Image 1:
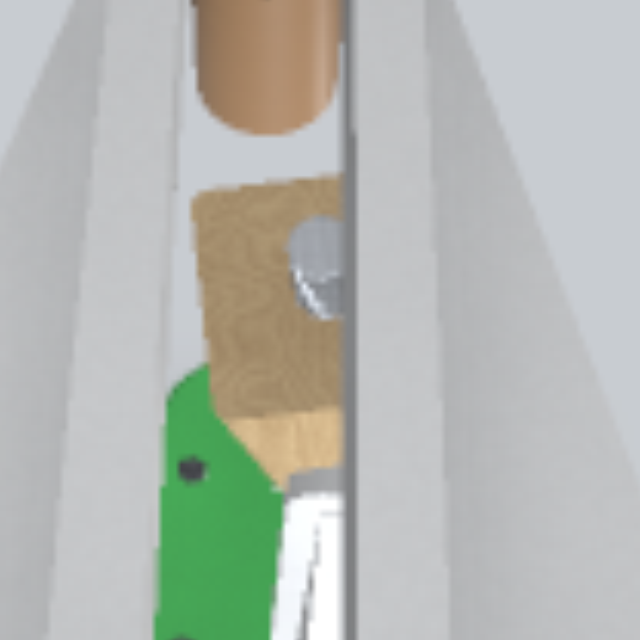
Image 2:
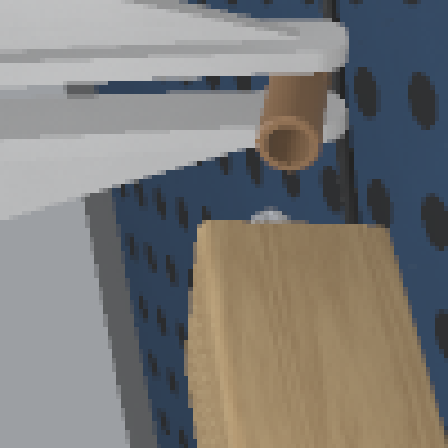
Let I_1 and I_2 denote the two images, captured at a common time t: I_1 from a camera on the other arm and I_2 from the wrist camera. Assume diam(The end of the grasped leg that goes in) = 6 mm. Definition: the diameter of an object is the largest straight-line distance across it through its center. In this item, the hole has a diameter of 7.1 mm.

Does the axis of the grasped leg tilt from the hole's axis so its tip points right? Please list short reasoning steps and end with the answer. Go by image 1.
Tip at (321, 246)
50 mm back along its center line: (333, 353)
If it were straight, that would be at (307, 439)
The difference has a component of 22.7 px right
At about 9.22 px/mm, that's 22.7 / 9.22 = 2.5 mm
Its tail end leans asin(2.5 / 50) = 3° that way, so its tip points left
Answer: No
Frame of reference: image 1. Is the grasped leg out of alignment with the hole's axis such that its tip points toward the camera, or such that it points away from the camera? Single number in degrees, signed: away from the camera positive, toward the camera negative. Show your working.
Tip at (321, 246)
50 mm back along its center line: (333, 353)
If it were straight, that would be at (307, 439)
The difference has a component of 82.7 px away from the camera
At about 8.0 px/mm, that's 82.7 / 8.0 = 10.3 mm
Its tail end leans asin(10.3 / 50) = 12° that way, so its tip points toward the camera
Answer: -12
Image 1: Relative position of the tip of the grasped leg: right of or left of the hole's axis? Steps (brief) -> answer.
Tip at (321, 246), hole at (266, 79)
Gap along the axis ≈ 27.7 mm
Pushed straight in, it lands at (333, 80)
Its miss has a component of 66.4 px right
Scale that way ≈ 13.89 px/mm
Offset = 66.4 / 13.89 = 4.8 mm
Answer: Right
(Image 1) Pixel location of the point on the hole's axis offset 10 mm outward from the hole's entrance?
(266, 146)
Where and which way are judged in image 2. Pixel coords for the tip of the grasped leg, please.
(269, 226)
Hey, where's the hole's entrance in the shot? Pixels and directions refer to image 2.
(288, 145)
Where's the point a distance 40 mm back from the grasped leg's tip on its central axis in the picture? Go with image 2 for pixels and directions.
(309, 424)
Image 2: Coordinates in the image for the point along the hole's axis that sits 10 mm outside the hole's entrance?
(282, 181)
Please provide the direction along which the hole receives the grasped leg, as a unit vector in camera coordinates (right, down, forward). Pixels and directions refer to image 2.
[0.01, -0.62, 0.79]
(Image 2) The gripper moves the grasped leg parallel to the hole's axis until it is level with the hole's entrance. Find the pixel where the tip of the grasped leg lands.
(287, 119)
